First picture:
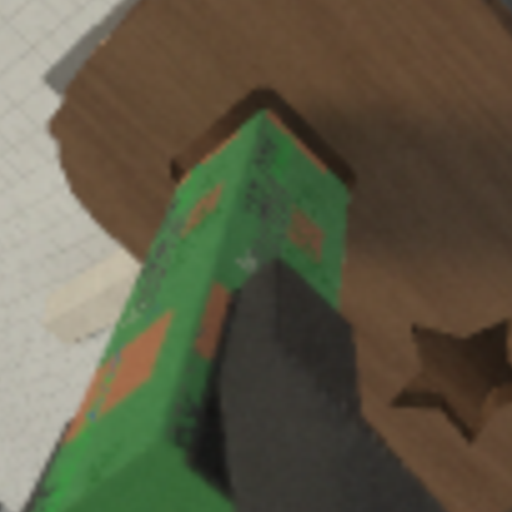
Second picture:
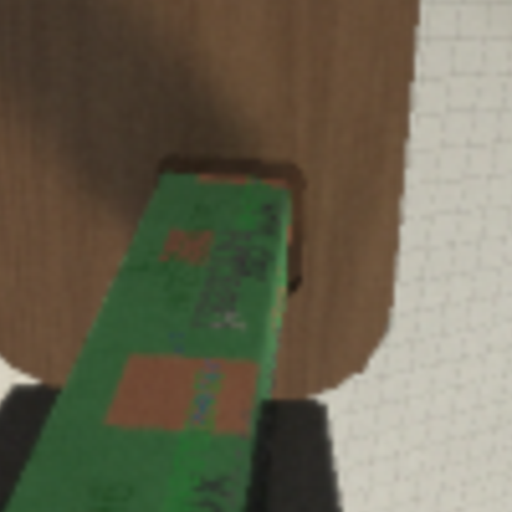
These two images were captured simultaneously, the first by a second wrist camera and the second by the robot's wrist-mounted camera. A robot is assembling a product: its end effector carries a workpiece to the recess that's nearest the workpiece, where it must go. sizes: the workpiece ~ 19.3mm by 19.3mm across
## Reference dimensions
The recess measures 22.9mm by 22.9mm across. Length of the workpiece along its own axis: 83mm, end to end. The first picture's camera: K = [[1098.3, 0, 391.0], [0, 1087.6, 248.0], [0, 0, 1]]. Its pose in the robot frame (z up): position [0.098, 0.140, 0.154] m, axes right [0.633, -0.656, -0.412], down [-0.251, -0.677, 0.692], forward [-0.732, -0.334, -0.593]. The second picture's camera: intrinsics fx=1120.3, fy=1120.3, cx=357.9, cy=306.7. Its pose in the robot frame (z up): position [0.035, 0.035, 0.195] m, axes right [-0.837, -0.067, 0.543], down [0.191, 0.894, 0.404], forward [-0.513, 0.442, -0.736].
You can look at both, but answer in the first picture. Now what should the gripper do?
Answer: It's lined up and straight, so push it straight in.
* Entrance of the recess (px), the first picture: x=263, y=175
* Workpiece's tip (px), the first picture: x=264, y=188
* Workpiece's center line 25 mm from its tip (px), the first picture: x=245, y=260
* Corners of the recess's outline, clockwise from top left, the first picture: x=161, y=168, x=265, y=78, x=364, y=181, x=261, y=264
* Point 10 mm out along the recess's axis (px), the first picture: x=256, y=200
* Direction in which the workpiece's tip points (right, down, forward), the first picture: [0.00, -0.44, 0.90]
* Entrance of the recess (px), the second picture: x=230, y=228
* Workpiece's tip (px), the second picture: x=224, y=235
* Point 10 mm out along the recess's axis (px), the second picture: x=223, y=253
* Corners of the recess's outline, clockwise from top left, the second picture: x=155, y=153, x=307, y=162, x=300, y=298, x=157, y=289
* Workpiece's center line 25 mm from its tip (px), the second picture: x=204, y=309
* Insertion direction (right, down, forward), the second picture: [0.00, -0.44, 0.90]
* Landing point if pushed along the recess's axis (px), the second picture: x=228, y=223
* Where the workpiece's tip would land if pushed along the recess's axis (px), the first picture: x=267, y=176
